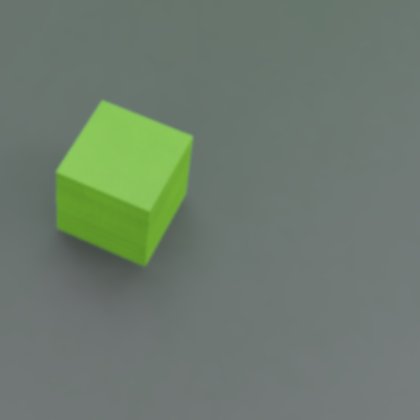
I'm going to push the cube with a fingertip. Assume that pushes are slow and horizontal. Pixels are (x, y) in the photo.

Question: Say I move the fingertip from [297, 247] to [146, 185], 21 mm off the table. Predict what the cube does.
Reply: It slides along with almost no turn.
